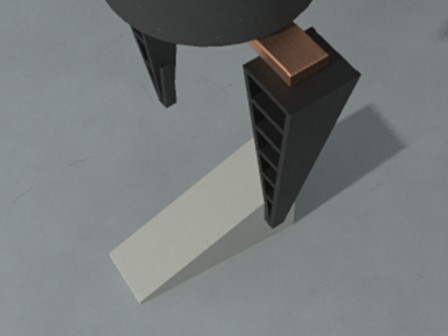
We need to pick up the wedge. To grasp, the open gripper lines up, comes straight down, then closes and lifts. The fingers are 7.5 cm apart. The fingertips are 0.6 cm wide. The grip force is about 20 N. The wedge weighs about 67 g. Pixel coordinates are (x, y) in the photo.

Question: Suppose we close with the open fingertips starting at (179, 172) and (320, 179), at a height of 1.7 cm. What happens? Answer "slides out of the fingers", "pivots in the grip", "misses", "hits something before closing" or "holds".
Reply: slides out of the fingers
